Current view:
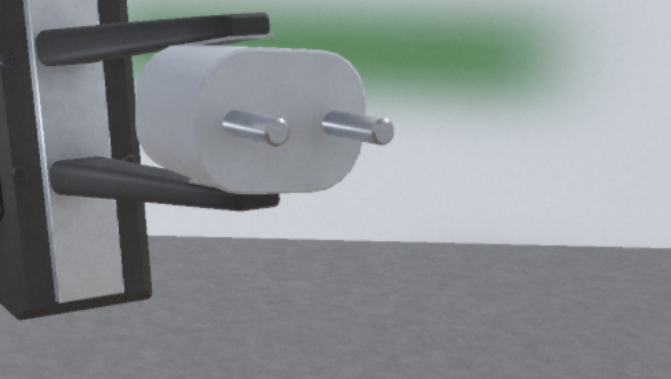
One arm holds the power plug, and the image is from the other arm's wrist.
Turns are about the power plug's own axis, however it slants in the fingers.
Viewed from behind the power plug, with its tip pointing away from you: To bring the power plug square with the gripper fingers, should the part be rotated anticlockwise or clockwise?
clockwise
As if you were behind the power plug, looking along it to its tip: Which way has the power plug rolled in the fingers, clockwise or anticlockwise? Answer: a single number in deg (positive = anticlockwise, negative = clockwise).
5
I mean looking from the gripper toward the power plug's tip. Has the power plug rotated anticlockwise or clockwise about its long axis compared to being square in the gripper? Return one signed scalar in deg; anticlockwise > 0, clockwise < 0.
5
